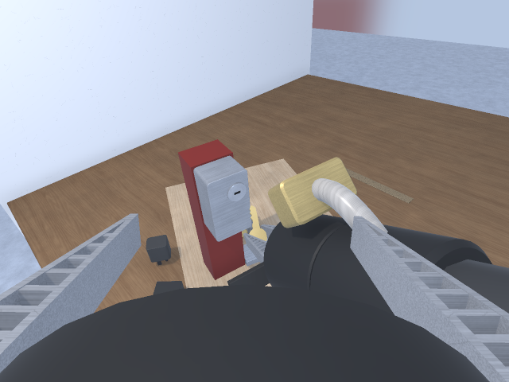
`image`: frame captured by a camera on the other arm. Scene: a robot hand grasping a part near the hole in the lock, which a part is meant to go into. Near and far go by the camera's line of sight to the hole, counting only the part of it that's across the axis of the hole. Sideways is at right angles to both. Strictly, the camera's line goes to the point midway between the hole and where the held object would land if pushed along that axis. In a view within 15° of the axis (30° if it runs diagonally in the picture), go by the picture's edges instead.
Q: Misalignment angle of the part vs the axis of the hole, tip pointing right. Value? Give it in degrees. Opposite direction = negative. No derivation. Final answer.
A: 29
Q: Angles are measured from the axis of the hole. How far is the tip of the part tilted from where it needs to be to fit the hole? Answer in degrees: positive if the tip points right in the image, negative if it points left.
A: +29°
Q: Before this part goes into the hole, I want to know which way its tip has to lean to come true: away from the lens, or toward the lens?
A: Away from the lens
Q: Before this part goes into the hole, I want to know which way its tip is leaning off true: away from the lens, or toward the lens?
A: Toward the lens
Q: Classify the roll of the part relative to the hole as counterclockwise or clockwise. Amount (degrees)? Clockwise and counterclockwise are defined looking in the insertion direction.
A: Hard to tell from this view: probably between 20° clockwise and 28° counterclockwise. I'd look again from closer, or from another side.
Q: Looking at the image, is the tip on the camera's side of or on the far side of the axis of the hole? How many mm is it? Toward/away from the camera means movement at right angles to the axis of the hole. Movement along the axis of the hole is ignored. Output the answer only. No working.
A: Far side, 3.1 mm
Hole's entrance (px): [237, 192]
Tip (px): [251, 206]
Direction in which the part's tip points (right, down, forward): [-0.19, -0.86, 0.47]
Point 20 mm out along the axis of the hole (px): [246, 201]
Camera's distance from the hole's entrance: 34.9 cm
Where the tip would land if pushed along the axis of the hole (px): [239, 193]
